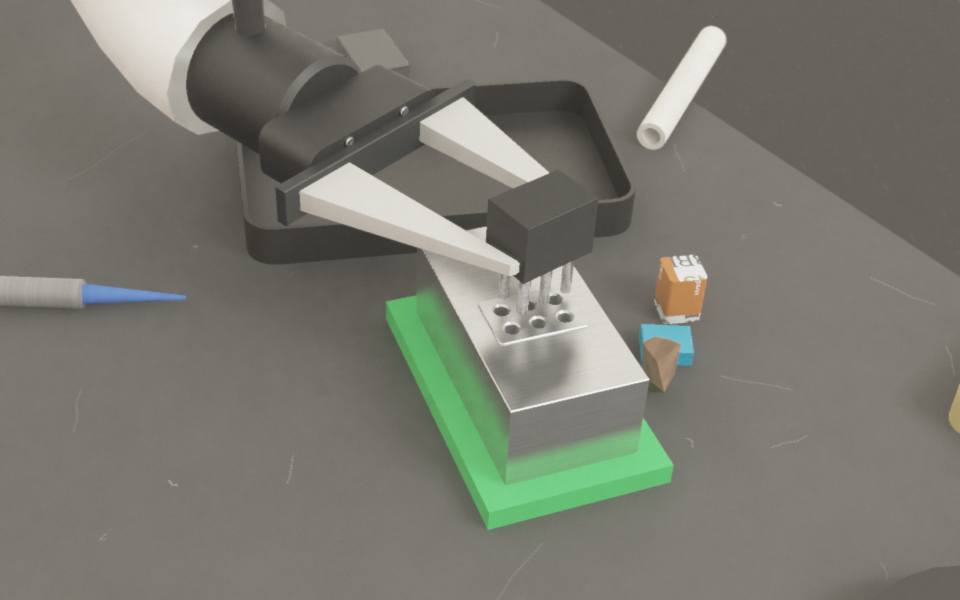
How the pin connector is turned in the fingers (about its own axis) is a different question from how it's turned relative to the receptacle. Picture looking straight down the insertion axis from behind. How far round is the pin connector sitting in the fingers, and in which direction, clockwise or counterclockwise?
11° clockwise
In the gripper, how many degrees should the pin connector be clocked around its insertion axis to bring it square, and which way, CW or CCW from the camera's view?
11° CCW
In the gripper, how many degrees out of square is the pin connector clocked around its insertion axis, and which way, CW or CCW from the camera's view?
11° CW
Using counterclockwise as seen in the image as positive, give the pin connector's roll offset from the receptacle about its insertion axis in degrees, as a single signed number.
18
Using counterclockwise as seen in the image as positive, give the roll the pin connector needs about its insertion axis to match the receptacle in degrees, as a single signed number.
-18
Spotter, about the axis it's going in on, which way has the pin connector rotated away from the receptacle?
Counterclockwise
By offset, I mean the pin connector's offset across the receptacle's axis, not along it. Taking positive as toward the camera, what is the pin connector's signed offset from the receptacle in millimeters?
-8.8 mm
